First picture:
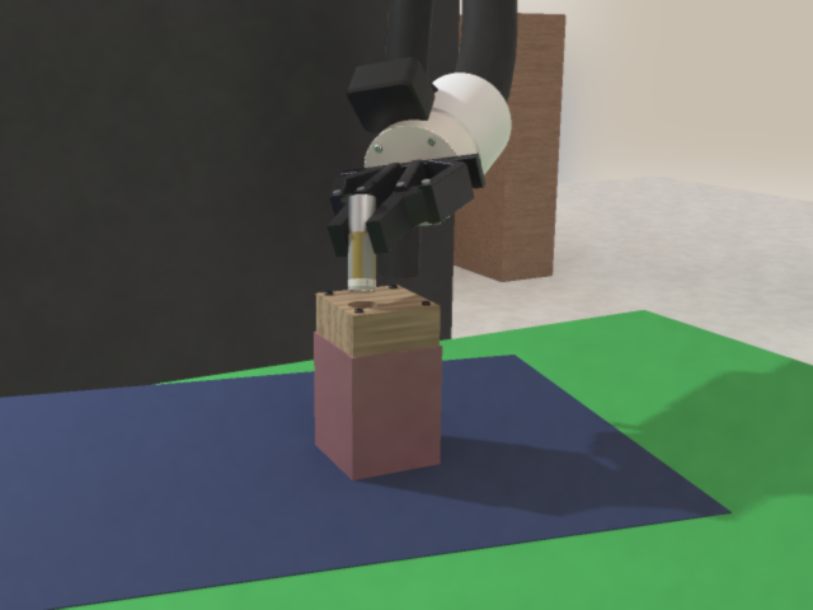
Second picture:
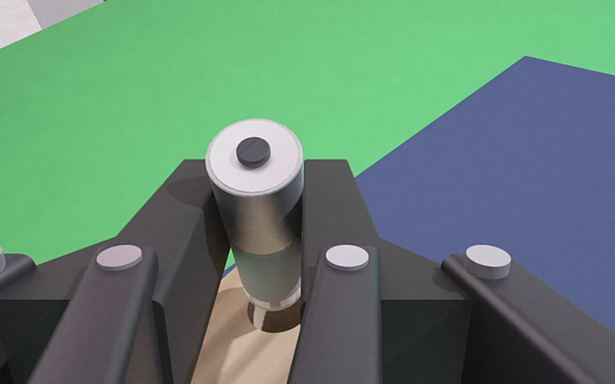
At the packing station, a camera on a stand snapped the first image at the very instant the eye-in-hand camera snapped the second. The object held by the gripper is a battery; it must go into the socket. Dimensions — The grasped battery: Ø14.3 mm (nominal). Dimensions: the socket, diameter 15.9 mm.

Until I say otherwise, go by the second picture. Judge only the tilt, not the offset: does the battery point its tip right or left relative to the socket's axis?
Left
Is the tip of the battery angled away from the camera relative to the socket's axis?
Yes
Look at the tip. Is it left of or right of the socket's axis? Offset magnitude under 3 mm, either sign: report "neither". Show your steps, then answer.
Tip at (273, 281), socket at (279, 304)
Gap along the axis ≈ 7.1 mm
Pushed straight in, it lands at (280, 300)
Its miss has a component of 1.7 px right
Scale that way ≈ 4.21 px/mm
Offset = 1.7 / 4.21 = 0.4 mm
Answer: neither
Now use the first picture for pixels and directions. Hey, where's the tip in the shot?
(362, 291)
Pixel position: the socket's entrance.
(363, 304)
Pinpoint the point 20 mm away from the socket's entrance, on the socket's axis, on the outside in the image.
(363, 267)
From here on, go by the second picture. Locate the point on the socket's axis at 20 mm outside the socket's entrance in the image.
(260, 246)
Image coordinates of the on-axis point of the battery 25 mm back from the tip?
(266, 232)
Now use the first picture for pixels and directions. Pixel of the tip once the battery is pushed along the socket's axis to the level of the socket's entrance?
(362, 305)
